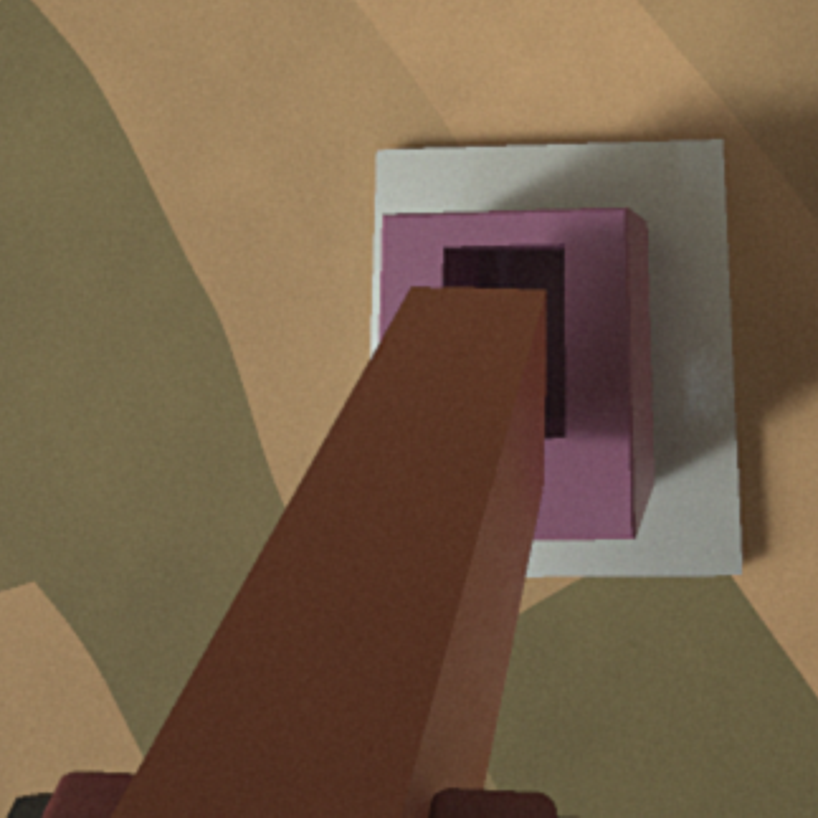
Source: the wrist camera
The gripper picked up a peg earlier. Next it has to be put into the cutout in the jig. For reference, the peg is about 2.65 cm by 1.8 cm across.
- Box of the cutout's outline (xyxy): [439, 243, 566, 440]
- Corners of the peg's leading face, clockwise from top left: [410, 286], [546, 290], [544, 484], [410, 479]
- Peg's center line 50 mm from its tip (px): [394, 623]
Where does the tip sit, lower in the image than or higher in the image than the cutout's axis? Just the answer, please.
Lower
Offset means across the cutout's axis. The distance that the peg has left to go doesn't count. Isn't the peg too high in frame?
No
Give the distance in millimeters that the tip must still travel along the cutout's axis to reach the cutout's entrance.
Can't tell exactly from nearly end-on: roughly 0 to 19 mm. A look from the side would help.
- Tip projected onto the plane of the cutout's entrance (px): [498, 376]
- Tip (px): [477, 385]
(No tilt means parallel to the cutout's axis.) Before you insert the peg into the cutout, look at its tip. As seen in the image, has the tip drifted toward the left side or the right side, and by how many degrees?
The left side, 2 degrees
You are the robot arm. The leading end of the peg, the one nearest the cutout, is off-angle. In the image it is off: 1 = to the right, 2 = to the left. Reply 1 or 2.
2
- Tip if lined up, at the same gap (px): [483, 345]
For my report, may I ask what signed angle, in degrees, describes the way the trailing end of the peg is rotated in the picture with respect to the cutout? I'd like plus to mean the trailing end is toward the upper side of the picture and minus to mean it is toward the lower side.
-20°
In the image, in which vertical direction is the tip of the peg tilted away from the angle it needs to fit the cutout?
Up
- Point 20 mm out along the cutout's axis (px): [477, 347]
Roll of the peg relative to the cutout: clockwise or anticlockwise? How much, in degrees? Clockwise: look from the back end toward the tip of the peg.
Clockwise, 3 degrees
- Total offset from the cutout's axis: 5 mm
